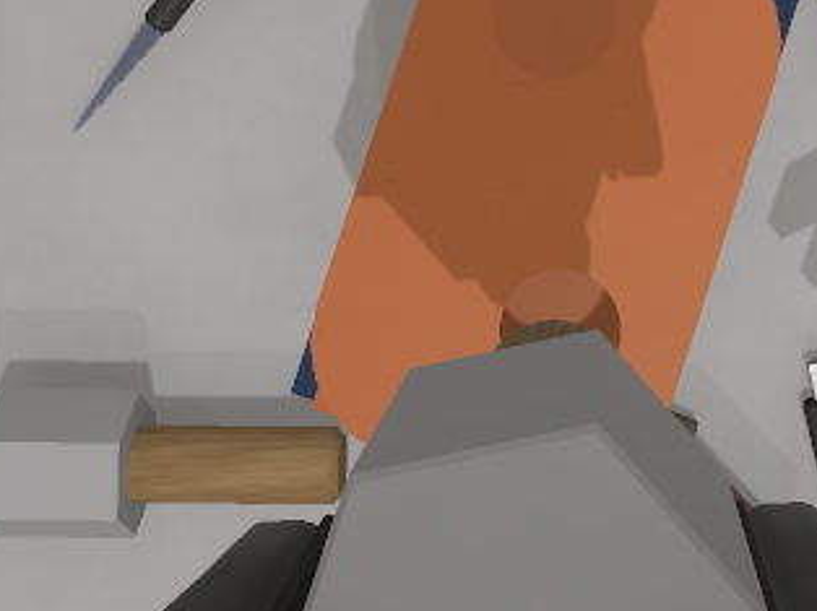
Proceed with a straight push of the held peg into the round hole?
Yes. It's lined up and straight, so guide it straight in.
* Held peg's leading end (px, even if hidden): [553, 389]
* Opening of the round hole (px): [560, 330]
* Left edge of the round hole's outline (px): [499, 330]
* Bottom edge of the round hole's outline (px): [560, 391]
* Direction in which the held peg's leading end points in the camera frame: [0.01, 0.05, 1.00]
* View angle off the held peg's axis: 13 degrees
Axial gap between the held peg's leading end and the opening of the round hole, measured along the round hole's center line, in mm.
Can't tell exactly from nearly end-on: roughly 20 to 43 mm. A side view would help.
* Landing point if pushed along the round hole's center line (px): [561, 329]
